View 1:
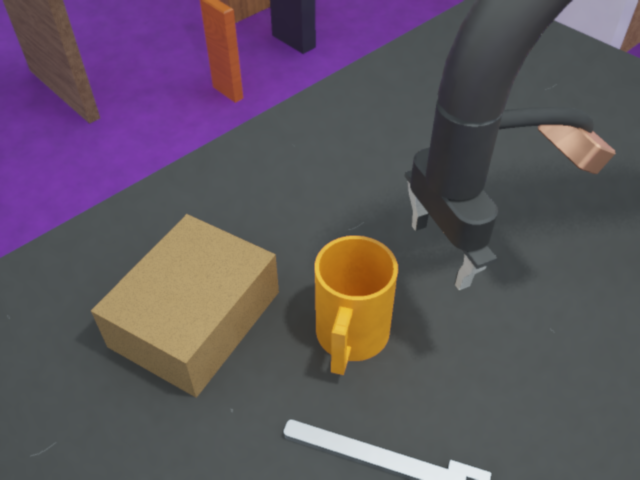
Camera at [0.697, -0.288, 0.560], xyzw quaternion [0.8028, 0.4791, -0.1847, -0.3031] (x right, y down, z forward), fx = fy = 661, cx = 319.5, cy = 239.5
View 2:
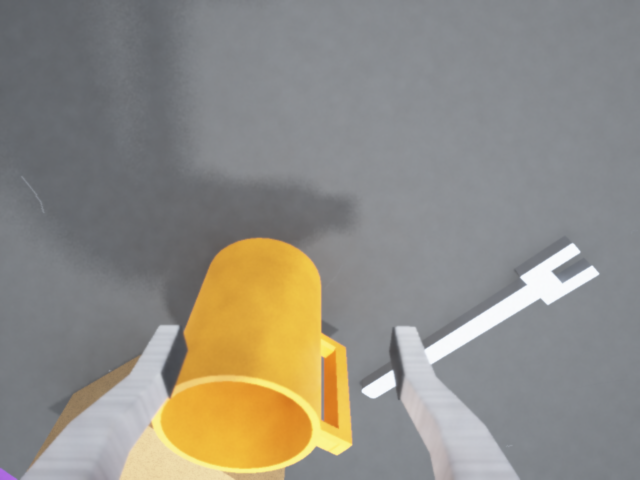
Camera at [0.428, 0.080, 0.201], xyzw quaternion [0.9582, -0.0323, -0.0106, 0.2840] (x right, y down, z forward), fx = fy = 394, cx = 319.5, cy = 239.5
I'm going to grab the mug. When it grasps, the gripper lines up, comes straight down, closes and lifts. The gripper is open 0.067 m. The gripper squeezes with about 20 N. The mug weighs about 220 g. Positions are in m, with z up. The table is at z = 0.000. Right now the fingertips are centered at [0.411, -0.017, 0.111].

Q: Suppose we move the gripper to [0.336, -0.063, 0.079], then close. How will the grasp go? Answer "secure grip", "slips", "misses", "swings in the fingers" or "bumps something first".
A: secure grip

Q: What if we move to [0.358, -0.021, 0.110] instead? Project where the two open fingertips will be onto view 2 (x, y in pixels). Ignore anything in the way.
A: [35, 352] and [232, 353]

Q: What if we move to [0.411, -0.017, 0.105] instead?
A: [190, 324] and [387, 325]
